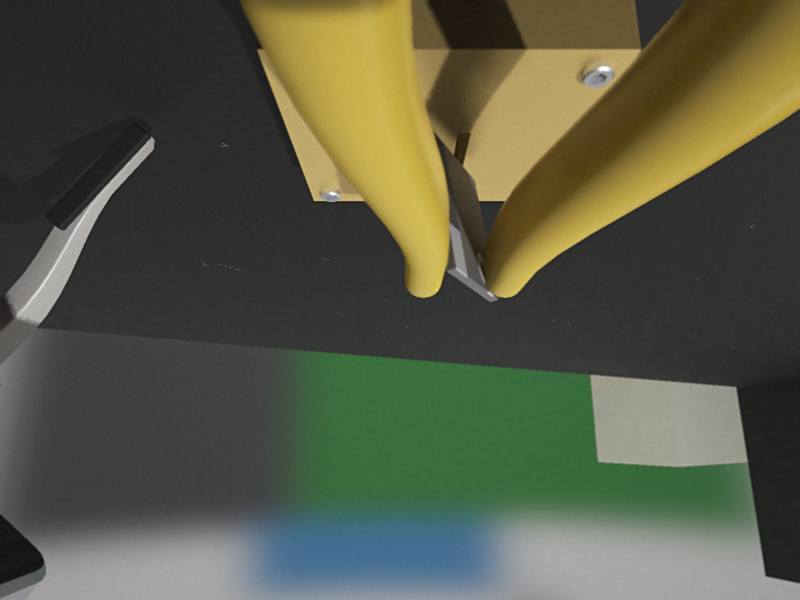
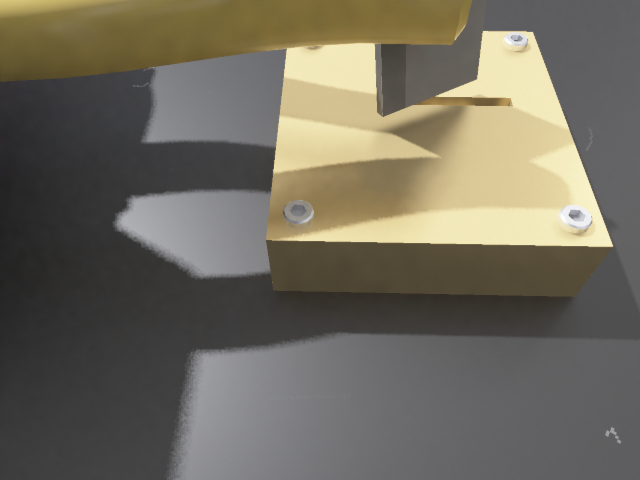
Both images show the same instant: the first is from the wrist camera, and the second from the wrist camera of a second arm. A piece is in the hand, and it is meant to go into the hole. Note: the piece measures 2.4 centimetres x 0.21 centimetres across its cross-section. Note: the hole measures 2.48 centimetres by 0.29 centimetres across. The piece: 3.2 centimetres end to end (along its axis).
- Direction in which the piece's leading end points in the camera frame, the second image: [0.11, 0.68, 0.72]
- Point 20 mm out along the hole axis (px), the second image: [476, 15]
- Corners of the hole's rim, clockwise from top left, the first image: [458, 133], [471, 133], [458, 184], [447, 184]

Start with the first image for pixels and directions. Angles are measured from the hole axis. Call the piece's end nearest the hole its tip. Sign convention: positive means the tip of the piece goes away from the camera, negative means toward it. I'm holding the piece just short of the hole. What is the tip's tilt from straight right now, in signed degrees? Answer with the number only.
5

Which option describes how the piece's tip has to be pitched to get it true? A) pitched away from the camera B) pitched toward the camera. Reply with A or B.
B
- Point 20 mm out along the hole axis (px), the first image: [460, 238]
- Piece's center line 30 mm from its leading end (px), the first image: [473, 278]
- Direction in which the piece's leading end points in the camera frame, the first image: [-0.12, -0.93, 0.34]
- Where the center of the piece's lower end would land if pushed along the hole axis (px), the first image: [451, 146]
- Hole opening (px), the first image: [458, 161]

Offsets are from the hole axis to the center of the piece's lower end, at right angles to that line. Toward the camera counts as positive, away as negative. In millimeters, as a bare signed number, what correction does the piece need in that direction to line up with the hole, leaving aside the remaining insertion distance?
-7

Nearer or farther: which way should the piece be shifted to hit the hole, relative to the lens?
Farther
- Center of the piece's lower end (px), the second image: [428, 96]
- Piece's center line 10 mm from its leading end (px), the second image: [430, 52]
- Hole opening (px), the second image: [455, 101]
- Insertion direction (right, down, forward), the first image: [0.00, -0.97, 0.24]

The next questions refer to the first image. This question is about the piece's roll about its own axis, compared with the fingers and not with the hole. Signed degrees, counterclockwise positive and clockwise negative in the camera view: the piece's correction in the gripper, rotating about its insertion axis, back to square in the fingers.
-29°

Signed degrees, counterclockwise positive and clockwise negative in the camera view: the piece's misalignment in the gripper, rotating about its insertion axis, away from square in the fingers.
29°
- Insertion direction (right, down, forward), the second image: [0.00, 0.59, 0.80]
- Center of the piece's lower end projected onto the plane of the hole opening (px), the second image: [425, 107]

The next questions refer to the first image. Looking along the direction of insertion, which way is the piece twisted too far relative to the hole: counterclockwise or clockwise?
counterclockwise
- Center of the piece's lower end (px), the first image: [451, 158]
